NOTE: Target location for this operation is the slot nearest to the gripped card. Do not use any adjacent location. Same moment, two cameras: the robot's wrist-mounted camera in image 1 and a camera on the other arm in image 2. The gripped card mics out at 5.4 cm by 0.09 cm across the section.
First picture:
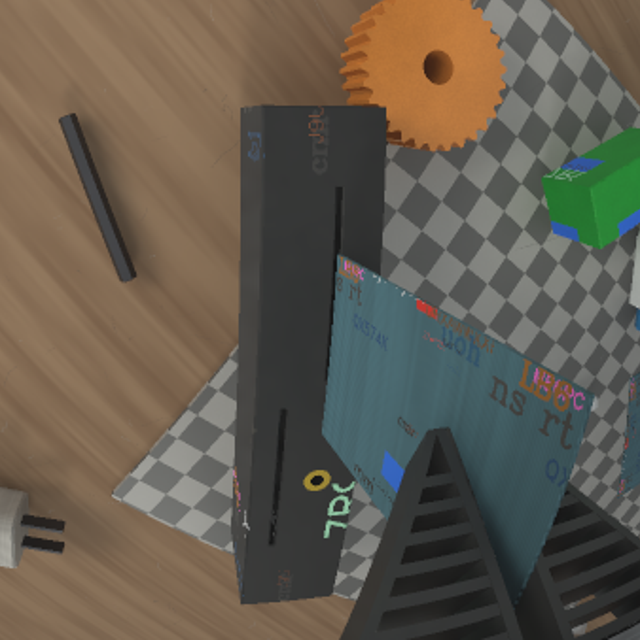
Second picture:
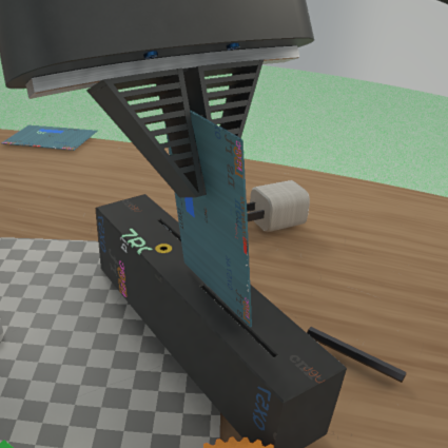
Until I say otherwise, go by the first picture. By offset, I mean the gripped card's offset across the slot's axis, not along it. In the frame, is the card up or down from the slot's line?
It's down from the line in the frame.
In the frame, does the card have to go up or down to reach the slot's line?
It has to go up in the frame.
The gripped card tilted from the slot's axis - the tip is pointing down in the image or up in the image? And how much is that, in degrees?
0 degrees
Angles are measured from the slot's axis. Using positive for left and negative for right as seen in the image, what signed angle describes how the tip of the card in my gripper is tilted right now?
8°
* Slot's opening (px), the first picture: (335,288)
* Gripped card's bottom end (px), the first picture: (331,349)
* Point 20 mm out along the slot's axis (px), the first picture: (358,314)
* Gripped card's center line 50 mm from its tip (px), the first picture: (428,441)
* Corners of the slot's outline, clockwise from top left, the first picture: (336,189), (343,189), (331,377), (325,377)
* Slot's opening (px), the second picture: (236,318)
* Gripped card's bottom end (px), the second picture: (215,292)
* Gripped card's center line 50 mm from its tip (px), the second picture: (206,198)
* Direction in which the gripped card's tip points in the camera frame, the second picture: [0.09, 0.75, 0.65]
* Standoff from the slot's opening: 2 mm
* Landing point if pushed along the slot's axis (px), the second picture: (215,296)
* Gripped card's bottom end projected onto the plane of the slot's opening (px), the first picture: (329,346)
